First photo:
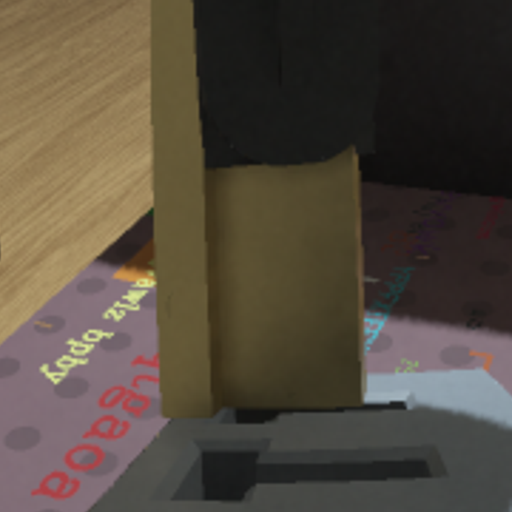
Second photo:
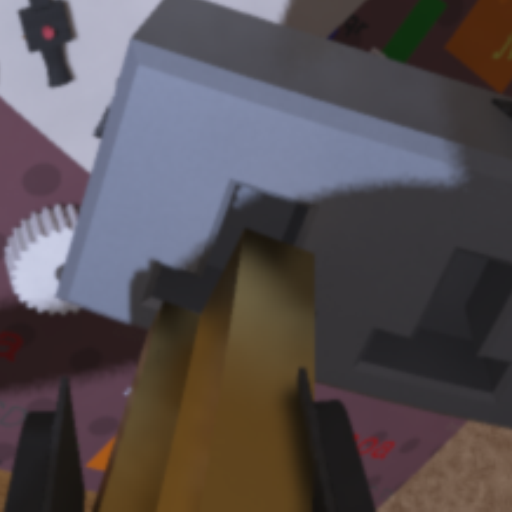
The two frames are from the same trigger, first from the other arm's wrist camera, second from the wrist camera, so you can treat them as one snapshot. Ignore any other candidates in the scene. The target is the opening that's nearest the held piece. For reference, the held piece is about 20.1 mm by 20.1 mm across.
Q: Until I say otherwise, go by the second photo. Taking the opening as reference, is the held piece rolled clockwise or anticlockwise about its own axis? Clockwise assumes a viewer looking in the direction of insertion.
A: Clockwise
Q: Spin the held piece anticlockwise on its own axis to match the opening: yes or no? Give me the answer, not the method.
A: Yes
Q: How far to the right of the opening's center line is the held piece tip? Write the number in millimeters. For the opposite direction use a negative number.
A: 1.0
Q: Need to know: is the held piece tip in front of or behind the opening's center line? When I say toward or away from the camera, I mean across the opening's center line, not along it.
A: Behind
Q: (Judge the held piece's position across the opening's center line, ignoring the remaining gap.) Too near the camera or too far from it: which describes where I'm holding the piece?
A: Too far from it.
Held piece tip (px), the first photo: [272, 399]
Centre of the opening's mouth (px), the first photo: [315, 403]
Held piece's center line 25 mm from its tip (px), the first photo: [265, 174]
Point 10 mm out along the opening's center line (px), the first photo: [312, 315]
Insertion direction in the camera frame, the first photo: [0.03, 0.98, -0.19]
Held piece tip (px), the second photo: [248, 300]
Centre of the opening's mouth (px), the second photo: [246, 265]
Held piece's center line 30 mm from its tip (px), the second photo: [226, 460]
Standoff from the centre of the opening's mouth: 0.9 mm
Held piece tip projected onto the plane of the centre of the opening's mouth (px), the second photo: [248, 297]
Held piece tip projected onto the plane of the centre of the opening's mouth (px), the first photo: [273, 407]
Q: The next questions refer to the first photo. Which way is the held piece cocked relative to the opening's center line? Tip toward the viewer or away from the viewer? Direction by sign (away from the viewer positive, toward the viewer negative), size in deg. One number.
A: 1
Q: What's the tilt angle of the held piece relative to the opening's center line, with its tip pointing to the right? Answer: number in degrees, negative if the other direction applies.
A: 0
